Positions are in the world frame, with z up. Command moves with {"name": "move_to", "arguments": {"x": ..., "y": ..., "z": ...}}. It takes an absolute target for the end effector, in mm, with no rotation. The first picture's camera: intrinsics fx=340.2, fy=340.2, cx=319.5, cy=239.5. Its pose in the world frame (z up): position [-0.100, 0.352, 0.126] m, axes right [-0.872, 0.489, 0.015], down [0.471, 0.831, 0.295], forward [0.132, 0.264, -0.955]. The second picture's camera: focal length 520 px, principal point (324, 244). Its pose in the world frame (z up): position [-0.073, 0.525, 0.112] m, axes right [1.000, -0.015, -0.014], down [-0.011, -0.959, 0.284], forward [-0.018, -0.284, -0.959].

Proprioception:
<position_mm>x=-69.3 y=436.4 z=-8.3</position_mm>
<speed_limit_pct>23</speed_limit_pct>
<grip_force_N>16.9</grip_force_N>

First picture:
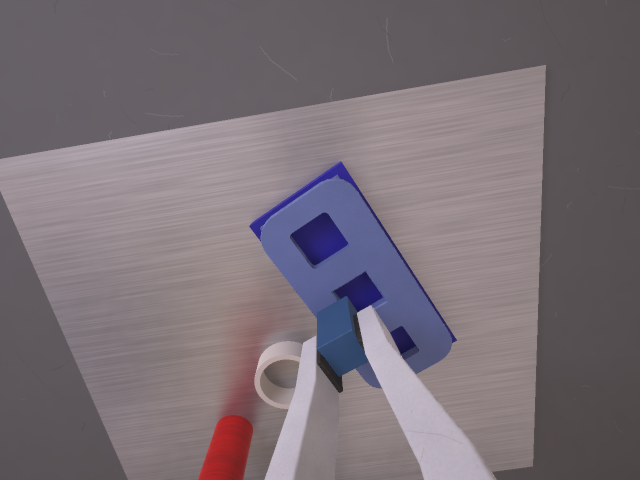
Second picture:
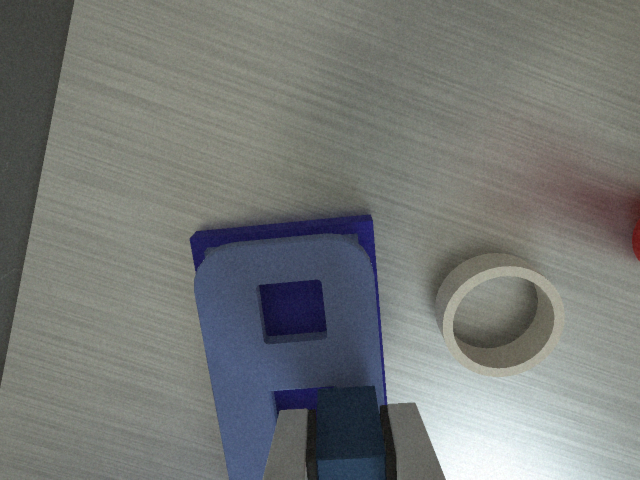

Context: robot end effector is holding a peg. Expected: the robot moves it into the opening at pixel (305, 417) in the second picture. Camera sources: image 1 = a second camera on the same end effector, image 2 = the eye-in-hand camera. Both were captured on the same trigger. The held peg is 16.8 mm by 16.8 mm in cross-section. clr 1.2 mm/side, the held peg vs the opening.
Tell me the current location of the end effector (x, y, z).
x=-69.3 y=436.4 z=-8.3
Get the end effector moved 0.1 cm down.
{"name": "move_to", "arguments": {"x": -69.3, "y": 436.4, "z": -9.3}}
